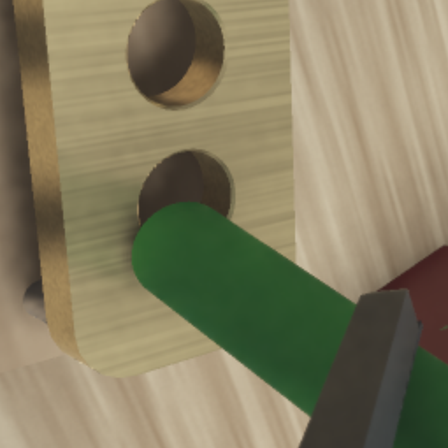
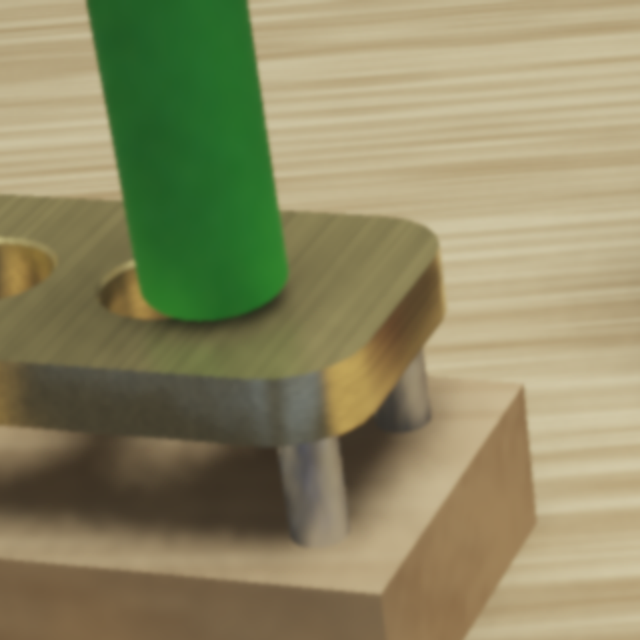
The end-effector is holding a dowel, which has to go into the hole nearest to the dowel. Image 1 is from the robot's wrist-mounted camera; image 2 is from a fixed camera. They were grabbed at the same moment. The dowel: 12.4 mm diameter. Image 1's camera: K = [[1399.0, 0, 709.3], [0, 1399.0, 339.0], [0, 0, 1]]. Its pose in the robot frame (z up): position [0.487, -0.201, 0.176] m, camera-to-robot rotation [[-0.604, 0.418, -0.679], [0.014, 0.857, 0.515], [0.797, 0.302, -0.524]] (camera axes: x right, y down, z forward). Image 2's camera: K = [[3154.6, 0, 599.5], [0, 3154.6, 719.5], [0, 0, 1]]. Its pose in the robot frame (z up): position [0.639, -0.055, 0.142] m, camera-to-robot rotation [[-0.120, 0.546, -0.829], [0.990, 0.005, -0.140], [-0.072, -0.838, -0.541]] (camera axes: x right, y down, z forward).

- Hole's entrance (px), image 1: x=188, y=203
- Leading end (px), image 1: x=181, y=250
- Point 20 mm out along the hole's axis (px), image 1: x=293, y=247
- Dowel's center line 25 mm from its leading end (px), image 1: x=289, y=328
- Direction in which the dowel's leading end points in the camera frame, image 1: [-0.70, -0.38, 0.60]
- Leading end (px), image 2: x=214, y=278
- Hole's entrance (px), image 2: x=175, y=283
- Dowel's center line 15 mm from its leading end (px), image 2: x=187, y=119
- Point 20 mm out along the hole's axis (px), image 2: x=139, y=57
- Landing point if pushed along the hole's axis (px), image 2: x=217, y=300
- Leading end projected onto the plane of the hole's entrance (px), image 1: x=172, y=246
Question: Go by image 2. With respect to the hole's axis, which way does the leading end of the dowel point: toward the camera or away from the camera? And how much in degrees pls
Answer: 8° away
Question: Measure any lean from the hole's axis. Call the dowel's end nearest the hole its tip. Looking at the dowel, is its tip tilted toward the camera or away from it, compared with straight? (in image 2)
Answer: away
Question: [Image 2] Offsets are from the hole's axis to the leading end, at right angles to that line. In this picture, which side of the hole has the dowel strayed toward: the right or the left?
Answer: It has strayed toward the right.
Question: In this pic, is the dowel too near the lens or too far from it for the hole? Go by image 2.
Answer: Too near
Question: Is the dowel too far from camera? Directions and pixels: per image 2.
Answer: No
